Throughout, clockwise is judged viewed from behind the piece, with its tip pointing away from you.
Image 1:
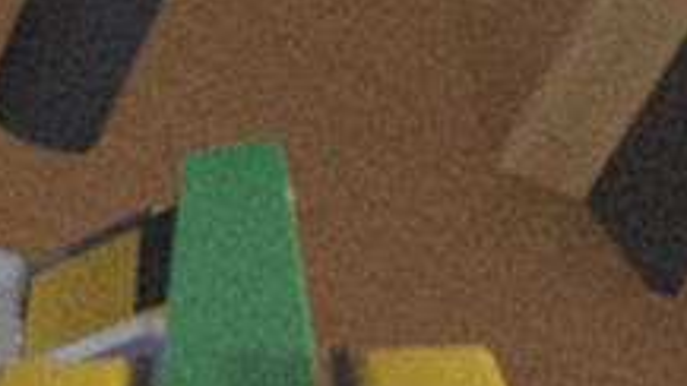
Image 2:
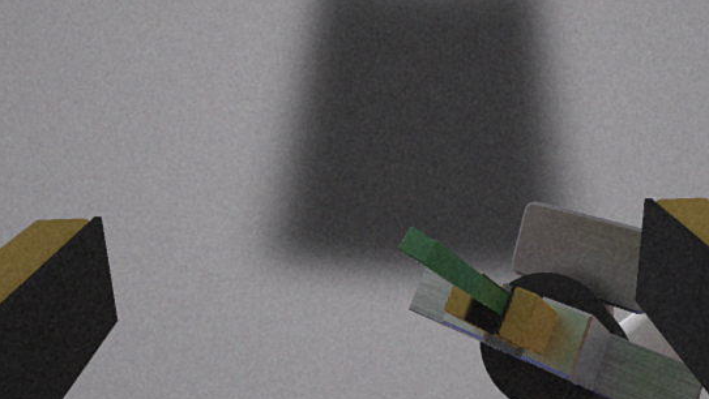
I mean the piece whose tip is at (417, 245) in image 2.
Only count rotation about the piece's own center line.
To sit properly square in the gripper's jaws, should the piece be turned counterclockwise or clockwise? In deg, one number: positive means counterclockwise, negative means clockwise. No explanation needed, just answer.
-9
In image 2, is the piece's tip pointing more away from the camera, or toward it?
Toward
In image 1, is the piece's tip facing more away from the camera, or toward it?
Away
